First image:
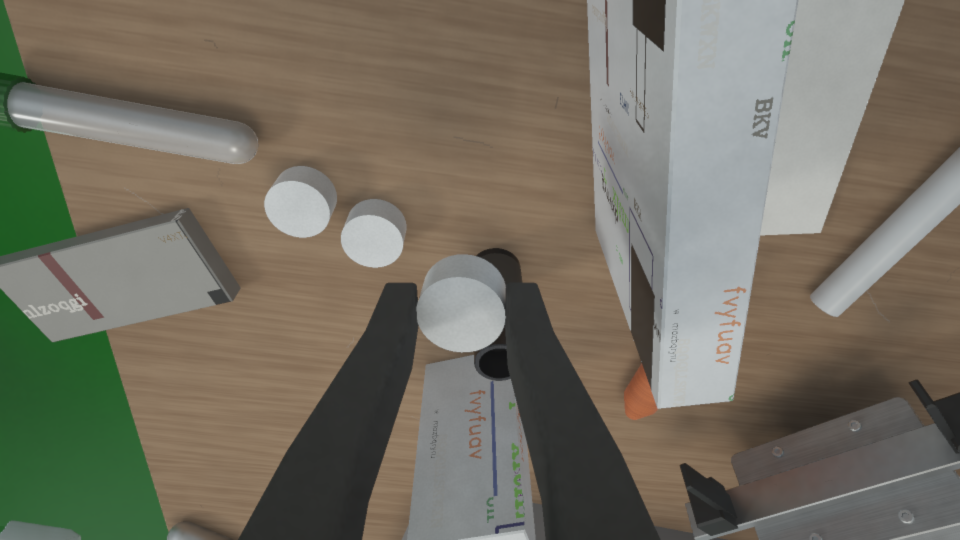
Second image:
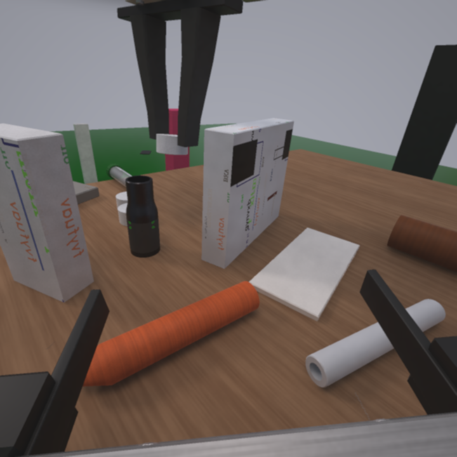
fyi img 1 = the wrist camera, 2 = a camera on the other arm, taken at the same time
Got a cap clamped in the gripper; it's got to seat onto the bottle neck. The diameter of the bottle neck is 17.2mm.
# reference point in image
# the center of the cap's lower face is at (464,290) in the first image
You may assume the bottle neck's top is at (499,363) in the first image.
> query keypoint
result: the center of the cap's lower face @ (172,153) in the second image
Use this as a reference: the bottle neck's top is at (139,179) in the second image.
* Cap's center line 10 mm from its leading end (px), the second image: (172,139)
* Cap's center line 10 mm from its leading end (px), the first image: (461,310)

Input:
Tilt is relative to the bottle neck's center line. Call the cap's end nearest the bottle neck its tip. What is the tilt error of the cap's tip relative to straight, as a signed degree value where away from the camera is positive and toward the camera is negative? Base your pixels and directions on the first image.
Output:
+7°

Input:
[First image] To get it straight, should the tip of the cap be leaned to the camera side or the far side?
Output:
Lean it 7° to the camera side.
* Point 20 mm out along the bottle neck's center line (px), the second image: (136,148)

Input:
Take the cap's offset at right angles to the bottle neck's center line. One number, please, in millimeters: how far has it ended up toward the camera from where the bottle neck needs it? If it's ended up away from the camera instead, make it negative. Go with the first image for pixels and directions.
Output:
+38.6 mm

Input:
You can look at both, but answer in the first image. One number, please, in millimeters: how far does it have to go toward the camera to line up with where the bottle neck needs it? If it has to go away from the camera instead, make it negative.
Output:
-38.6 mm
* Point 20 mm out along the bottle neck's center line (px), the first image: (502,410)
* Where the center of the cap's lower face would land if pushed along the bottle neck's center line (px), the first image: (465,270)

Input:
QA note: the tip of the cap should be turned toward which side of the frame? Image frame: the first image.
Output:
Left

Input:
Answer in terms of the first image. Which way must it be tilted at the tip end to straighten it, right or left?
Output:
left
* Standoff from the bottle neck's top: 9.8 mm

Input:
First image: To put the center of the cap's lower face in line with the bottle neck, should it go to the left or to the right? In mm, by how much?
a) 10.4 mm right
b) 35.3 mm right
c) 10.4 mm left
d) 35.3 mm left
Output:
a

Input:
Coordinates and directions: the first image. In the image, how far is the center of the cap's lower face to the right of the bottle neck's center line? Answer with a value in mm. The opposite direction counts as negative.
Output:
-10.4
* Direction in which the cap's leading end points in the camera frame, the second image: [-0.09, 0.93, 0.35]
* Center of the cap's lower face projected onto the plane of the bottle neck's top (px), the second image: (172,165)

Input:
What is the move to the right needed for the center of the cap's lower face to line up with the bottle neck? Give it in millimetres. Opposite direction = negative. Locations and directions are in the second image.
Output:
-23.7

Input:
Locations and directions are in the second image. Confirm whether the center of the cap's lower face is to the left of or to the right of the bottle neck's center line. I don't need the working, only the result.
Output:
Right
